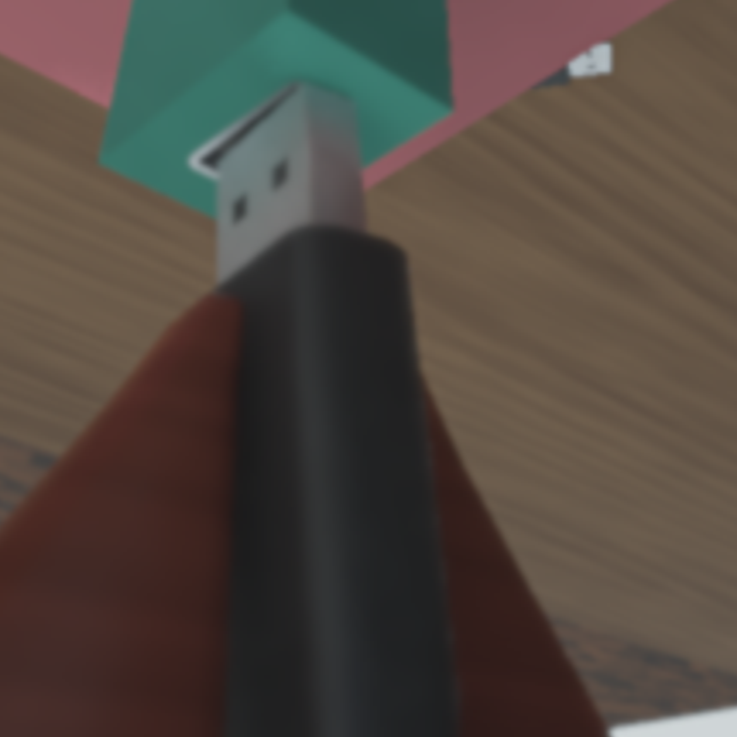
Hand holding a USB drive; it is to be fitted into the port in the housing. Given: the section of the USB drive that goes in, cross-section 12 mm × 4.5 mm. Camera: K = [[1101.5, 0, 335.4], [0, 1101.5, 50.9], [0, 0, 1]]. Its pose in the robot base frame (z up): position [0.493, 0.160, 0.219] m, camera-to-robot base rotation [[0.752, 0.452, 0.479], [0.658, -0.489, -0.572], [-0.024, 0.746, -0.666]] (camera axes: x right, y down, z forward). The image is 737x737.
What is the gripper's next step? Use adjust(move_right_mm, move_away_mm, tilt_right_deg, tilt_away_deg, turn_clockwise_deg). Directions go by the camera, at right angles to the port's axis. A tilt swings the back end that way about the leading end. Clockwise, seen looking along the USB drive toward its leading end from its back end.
adjust(-1.0, 1.6, -6, -4, 7)
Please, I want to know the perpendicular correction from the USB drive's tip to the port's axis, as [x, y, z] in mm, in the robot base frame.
[0.1, -1.9, 0.0]
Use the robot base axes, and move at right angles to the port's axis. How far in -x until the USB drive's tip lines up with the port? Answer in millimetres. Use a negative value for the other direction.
-0.1
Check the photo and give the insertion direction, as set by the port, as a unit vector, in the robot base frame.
[0.00, 0.00, -1.00]
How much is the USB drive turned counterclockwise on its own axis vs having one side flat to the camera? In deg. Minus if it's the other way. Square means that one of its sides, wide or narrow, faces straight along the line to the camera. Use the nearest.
-33.8
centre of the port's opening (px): [269, 138]
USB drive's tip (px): [284, 131]
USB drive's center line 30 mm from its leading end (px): [304, 578]
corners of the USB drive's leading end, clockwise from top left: [216, 162], [303, 79], [357, 98], [267, 176]
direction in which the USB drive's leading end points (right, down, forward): [-0.07, -0.79, 0.61]
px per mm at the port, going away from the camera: 8.2
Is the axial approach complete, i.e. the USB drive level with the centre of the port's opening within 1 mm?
yes
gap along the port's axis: 0.5 mm
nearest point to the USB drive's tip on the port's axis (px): [269, 143]
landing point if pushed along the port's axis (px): [284, 126]
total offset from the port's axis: 1.9 mm
